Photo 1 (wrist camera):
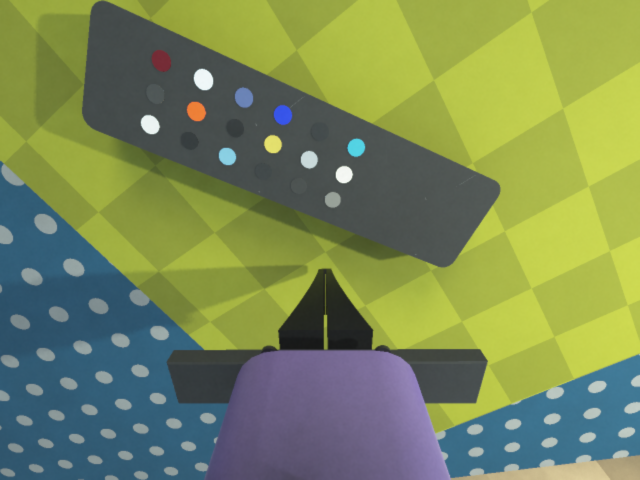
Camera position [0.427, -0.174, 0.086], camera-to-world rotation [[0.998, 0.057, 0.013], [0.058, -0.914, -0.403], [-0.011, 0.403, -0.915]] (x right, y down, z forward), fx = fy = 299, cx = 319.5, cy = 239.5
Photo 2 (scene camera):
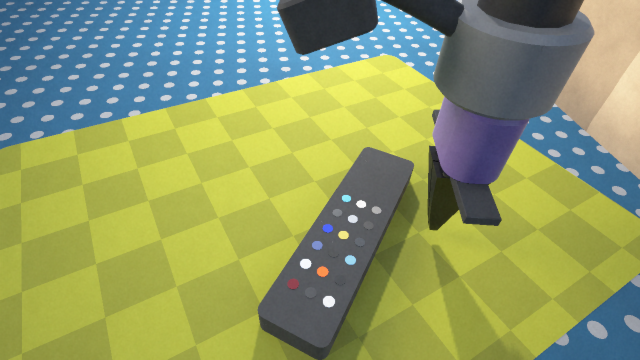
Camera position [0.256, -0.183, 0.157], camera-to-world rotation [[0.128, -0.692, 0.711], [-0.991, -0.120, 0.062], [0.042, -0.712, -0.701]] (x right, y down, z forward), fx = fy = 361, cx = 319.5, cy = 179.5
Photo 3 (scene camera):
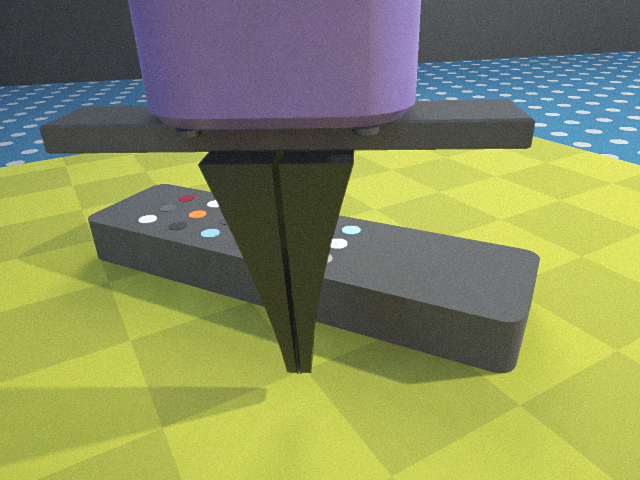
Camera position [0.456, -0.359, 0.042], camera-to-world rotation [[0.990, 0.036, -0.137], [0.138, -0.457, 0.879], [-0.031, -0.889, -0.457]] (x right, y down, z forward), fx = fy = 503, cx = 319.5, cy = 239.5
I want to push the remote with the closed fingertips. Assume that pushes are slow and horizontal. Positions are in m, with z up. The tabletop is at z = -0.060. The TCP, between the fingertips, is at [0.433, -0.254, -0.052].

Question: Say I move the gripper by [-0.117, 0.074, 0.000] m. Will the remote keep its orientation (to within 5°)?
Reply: Yes
